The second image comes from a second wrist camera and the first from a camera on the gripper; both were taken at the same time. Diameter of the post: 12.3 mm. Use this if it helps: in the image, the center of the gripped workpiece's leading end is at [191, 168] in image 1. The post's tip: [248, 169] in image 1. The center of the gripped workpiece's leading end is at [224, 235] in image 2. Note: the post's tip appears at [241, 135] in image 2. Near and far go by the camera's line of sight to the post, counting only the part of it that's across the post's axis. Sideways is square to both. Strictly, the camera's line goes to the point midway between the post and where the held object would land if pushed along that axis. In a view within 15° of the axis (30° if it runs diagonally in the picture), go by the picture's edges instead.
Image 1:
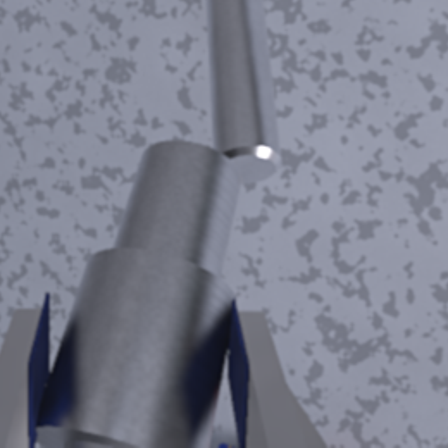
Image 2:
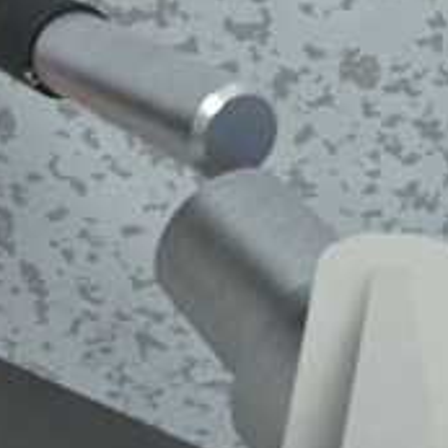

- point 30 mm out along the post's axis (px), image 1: [261, 338]
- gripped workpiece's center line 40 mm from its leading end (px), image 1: [128, 407]
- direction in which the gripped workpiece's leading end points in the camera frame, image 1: [0.25, -0.74, 0.62]
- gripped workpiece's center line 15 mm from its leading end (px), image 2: [296, 313]
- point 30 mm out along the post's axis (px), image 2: [408, 217]
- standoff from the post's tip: 2.3 mm
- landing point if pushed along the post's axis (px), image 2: [213, 228]
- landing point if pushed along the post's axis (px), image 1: [191, 157]
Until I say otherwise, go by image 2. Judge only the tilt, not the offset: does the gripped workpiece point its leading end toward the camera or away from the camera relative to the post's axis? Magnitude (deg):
toward, 8 deg
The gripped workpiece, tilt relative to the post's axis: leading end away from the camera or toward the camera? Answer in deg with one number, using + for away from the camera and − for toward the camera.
-8
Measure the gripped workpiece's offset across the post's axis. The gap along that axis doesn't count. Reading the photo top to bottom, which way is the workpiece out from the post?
Toward the bottom
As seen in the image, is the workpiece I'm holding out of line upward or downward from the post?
downward
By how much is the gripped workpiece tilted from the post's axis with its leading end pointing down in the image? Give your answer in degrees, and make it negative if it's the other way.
-11
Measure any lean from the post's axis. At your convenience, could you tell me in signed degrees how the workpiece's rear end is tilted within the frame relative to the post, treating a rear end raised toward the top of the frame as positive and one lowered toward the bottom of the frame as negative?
-11°
